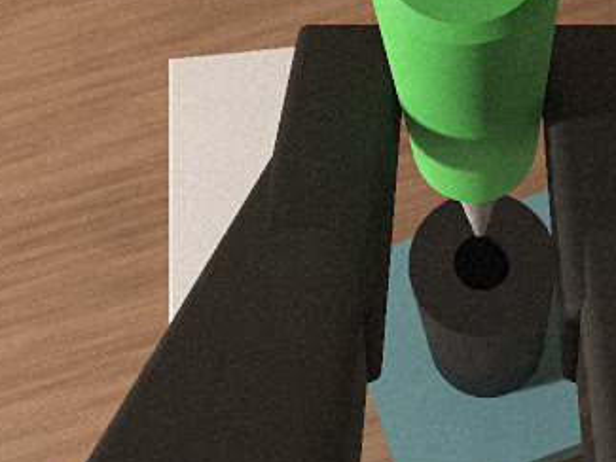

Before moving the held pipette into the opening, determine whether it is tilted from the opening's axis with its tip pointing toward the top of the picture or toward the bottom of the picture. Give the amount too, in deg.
6 deg up
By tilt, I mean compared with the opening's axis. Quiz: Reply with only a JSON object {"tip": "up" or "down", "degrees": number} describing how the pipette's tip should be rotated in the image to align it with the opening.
{"tip": "down", "degrees": 6}
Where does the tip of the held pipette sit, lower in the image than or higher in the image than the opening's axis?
higher
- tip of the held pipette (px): [479, 231]
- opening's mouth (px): [482, 262]
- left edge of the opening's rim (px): [453, 262]
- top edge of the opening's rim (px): [482, 234]
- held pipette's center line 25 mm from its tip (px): [477, 198]
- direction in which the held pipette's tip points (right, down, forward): [0.02, 0.30, 0.95]
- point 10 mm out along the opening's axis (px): [481, 244]
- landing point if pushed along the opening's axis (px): [480, 245]
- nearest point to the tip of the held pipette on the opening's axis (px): [481, 248]
